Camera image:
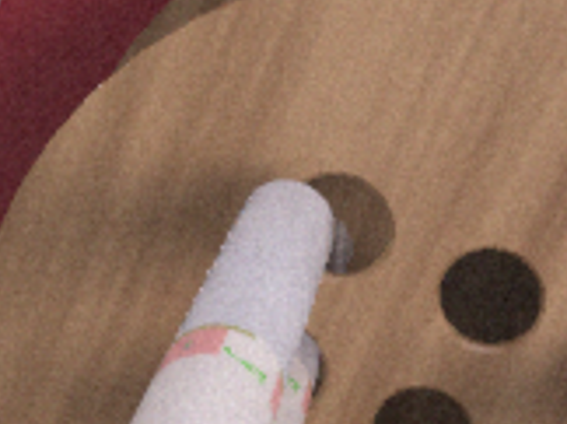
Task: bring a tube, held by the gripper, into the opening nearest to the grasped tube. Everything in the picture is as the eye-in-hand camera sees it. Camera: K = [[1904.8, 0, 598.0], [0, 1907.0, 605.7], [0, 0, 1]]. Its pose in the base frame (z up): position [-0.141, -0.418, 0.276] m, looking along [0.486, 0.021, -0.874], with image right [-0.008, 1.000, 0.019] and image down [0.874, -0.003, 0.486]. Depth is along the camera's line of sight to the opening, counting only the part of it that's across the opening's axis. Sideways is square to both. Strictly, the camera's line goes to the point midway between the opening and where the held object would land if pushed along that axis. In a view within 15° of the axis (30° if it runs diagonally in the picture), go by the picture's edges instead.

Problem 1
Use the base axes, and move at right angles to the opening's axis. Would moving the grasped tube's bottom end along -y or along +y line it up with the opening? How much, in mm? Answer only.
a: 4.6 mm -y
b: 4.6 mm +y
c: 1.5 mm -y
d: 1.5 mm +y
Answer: b
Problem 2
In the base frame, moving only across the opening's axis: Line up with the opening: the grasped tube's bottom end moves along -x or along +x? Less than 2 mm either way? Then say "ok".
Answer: +x
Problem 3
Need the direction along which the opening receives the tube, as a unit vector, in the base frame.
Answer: [0.00, 0.00, -1.00]
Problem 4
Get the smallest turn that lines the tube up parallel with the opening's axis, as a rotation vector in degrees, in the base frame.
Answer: [1, 3, 0]
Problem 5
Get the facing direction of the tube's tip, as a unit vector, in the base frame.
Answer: [0.05, -0.02, -1.00]
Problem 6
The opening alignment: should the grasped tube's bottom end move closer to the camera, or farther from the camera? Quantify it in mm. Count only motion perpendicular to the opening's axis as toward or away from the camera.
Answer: 0.7 mm farther
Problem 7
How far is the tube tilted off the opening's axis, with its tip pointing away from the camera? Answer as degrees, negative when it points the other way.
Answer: 3
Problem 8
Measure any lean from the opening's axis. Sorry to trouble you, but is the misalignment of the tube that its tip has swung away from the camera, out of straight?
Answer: Yes
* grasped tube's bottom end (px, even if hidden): (288, 224)
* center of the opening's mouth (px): (337, 228)
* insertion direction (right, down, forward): [-0.02, -0.49, 0.87]
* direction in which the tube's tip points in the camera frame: [-0.04, -0.44, 0.90]
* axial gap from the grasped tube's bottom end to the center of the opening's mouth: 7.1 mm
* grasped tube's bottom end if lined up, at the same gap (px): (331, 247)
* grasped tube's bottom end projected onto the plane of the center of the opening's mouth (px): (295, 205)
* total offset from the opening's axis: 5.3 mm
